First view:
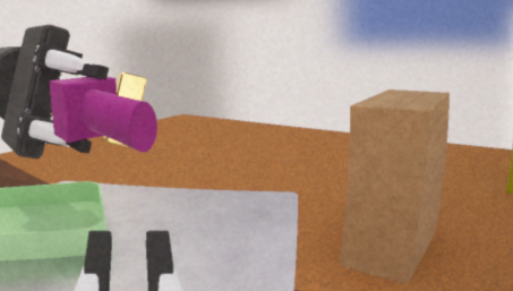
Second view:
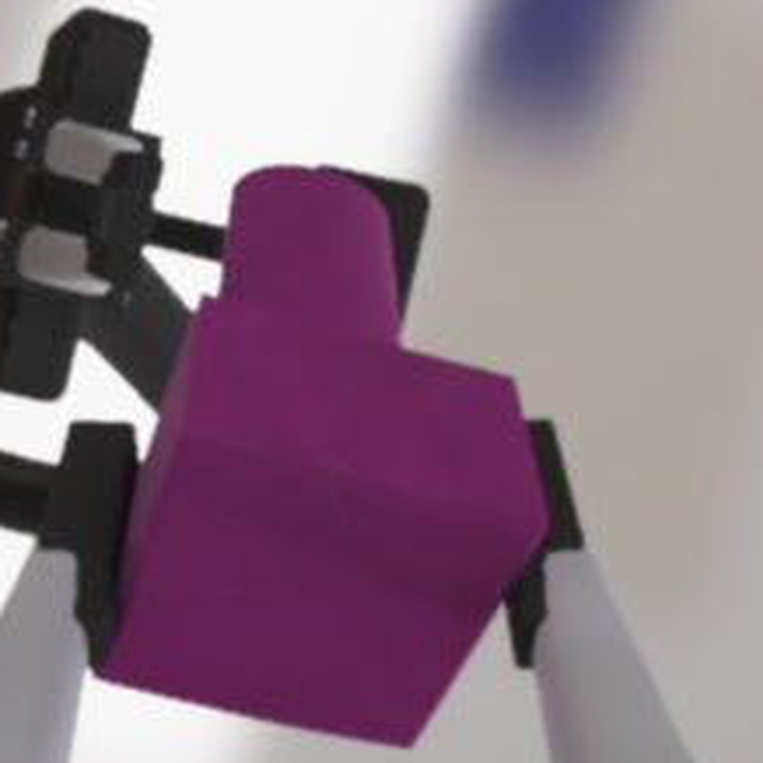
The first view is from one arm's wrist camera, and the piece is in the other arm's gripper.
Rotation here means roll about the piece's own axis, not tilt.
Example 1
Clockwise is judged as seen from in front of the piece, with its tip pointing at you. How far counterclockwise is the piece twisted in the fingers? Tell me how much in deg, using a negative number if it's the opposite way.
19
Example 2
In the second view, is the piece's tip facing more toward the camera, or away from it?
Away
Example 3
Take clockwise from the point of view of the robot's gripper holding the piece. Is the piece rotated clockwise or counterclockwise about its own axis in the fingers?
Clockwise
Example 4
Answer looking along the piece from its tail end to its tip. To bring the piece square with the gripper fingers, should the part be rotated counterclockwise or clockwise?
Counterclockwise
